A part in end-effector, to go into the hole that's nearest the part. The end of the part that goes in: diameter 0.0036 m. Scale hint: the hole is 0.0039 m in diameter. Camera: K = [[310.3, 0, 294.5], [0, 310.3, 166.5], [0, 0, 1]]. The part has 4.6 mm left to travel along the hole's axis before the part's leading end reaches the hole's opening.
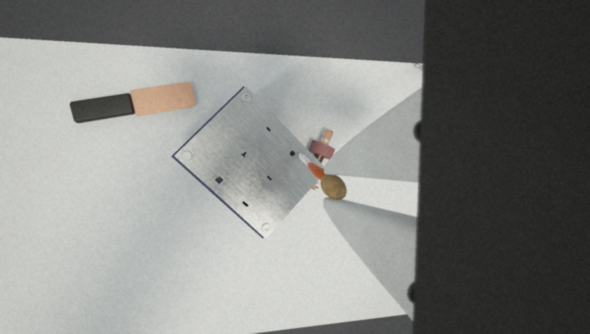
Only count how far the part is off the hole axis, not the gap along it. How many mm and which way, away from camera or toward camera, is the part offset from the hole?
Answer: 3.5 mm away from the camera.

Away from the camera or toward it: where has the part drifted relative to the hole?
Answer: Away from it

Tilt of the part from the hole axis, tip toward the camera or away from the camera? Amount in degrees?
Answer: away, 6°

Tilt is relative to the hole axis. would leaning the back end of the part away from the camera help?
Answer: yes

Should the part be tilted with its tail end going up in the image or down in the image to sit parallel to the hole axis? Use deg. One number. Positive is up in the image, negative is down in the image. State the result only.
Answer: 12

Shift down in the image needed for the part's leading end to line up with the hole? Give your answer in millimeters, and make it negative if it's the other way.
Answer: -1.1

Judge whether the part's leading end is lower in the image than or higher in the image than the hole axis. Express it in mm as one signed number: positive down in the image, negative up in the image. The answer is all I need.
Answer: 1.1

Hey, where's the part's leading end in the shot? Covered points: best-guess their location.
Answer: (299,154)

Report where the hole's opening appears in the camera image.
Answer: (292,153)

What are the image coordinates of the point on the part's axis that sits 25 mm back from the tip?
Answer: (307,162)

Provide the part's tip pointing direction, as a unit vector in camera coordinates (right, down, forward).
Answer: [-0.19, -0.23, 0.95]

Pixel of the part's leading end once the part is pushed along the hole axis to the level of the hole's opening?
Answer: (297,154)
